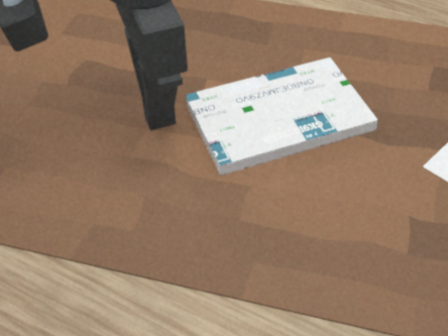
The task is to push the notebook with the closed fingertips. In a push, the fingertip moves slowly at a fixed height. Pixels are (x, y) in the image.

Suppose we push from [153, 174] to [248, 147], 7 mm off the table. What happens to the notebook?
It slides, and turns counterclockwise by about 10° (seen from above).

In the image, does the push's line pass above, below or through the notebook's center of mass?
Below it

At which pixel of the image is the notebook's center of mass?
[279, 112]

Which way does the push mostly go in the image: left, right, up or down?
right
